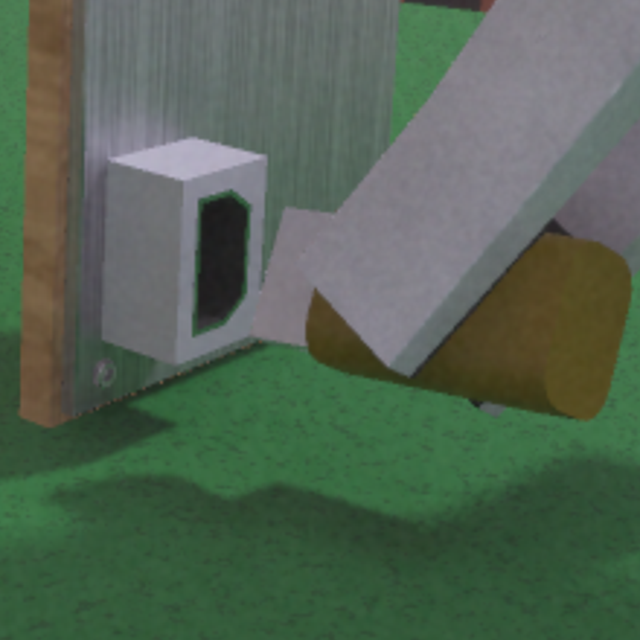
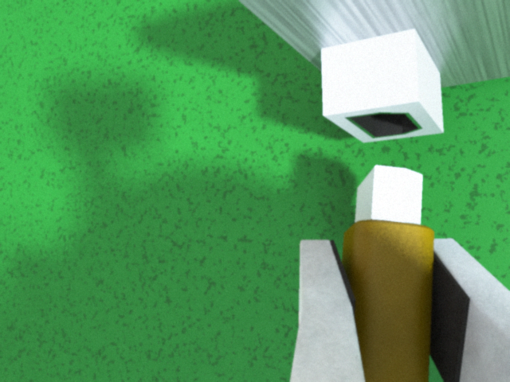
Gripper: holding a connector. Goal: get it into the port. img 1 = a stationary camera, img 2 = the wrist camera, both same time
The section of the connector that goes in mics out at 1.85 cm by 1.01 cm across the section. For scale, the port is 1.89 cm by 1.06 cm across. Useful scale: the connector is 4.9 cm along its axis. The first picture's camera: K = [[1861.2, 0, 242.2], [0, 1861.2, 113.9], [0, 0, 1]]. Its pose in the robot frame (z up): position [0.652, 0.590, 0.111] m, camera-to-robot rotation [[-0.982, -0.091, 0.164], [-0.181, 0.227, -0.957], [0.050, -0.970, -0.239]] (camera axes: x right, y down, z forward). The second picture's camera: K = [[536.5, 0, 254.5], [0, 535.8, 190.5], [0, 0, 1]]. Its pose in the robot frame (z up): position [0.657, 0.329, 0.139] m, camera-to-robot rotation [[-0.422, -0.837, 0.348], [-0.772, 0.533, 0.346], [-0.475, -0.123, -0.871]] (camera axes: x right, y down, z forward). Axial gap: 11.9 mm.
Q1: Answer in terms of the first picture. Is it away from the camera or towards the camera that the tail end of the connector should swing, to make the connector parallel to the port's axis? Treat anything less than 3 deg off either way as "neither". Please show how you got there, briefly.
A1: If it were straight, the connector would be seen about 56° from end-on
It's seen about 50° from end-on
Its tail end leans 56 - 50 = 6° towards the camera, so its leading end points away from the camera
Final answer: away
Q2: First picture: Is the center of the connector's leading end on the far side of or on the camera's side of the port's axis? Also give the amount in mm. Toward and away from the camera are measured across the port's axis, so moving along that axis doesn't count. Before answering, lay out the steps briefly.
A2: The first picture: leading end at (287,280), port at (222,259)
The second picture: leading end at (389,179), port at (387,124)
Let g be the gap along the axis, d the offset away from the first picture's camera, and s the offset downward in the first picture
s ≈ 0.2 mm
In the first picture it looks 9.6 mm out along the axis: 0.81 g + 0.59 d = 9.6
In the second picture it looks -0.1 mm across the axis (right is positive): 0.99 d - 0.15 s = -0.1
Solving: g = 11.9 mm, d = -0.1 mm
Final answer: 0.1 mm to the camera's side
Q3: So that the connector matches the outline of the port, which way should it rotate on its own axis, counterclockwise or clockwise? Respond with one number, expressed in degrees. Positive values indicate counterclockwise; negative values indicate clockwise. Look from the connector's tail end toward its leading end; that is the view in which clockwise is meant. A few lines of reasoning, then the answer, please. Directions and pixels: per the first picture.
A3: Across its leading end, its midline runs from (270,344) to (305,217)
Matched to the port, that would run from (291,344) to (284,215)
So it's rolled about 28° clockwise
Final answer: 28
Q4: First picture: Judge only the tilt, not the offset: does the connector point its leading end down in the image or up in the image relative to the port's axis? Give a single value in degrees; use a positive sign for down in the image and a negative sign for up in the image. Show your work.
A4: Leading end at (287,280)
30 mm back along its center line: (463,310)
If it were straight, that would be at (471,336)
The difference has a component of 22.4 px up in the image
At about 7.75 px/mm, that's 22.4 / 7.75 = 2.9 mm
Its tail end leans asin(2.9 / 30) = 6° that way, so its leading end points down in the image
Final answer: 6
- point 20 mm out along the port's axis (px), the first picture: (335,293)
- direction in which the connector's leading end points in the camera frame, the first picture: [-0.74, -0.07, 0.67]
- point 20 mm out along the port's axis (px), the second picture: (391,216)
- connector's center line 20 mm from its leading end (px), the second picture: (383,272)
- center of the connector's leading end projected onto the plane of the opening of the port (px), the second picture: (386,125)
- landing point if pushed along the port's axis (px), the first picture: (221,260)
